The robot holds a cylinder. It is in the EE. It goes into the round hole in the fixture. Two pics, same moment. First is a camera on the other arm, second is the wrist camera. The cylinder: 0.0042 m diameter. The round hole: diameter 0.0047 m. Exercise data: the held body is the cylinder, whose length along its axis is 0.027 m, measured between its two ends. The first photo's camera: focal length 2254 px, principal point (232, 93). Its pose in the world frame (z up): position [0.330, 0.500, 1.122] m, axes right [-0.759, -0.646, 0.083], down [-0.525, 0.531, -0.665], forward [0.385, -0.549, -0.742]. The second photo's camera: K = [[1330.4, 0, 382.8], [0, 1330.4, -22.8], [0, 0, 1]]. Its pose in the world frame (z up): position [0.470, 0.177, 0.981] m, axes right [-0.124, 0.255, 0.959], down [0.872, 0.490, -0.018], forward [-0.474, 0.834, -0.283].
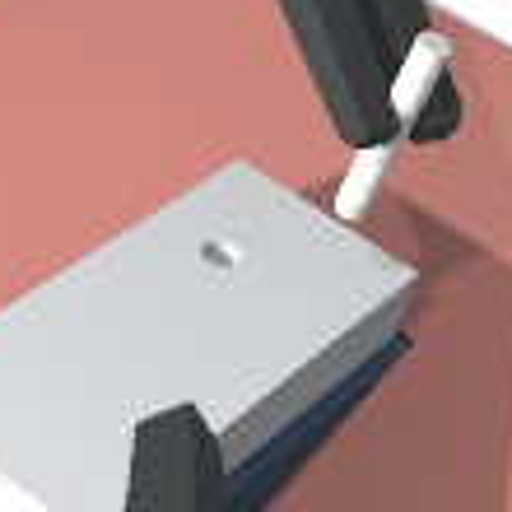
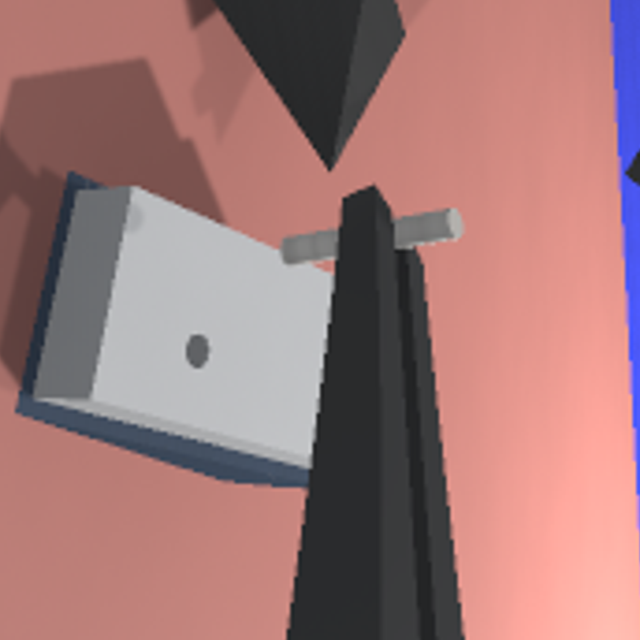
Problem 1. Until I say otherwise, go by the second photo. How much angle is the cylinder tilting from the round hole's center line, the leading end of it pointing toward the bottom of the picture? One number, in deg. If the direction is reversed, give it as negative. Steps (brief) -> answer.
Leading end at (288, 251)
20 mm back along its center line: (411, 230)
If it were straight, that would be at (407, 245)
The difference has a component of 14.7 px toward the top of the picture
At about 7.59 px/mm, that's 14.7 / 7.59 = 1.9 mm
Its tail end leans asin(1.9 / 20) = 5° that way, so its leading end points toward the bottom of the picture
Final answer: 5

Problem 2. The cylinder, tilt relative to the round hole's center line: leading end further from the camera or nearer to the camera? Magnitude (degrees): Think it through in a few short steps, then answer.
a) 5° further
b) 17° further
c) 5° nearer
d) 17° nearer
If it were straight, the cylinder would be seen about 52° from end-on
It's seen about 57° from end-on
Its tail end leans 57 - 52 = 5° further from the camera, so its leading end points nearer to the camera
Final answer: c

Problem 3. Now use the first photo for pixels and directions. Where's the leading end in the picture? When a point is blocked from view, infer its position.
(350, 208)

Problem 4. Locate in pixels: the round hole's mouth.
(220, 253)

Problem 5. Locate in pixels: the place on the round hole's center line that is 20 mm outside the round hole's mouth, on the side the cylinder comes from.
(264, 126)

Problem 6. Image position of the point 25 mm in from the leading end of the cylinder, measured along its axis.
(429, 54)

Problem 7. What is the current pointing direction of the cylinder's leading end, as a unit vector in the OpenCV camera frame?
[-0.33, 0.73, 0.61]

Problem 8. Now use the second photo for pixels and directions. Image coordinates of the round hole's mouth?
(198, 350)

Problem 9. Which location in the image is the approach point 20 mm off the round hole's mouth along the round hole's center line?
(309, 350)

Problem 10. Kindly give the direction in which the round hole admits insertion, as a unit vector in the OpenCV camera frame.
[-0.83, 0.15, 0.53]

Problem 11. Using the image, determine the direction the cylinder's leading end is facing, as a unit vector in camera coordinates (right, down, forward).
[-0.87, 0.23, 0.44]

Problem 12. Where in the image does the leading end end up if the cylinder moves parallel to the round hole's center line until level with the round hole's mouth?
(205, 256)

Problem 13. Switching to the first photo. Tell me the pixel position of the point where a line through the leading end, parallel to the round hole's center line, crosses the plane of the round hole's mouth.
(314, 304)
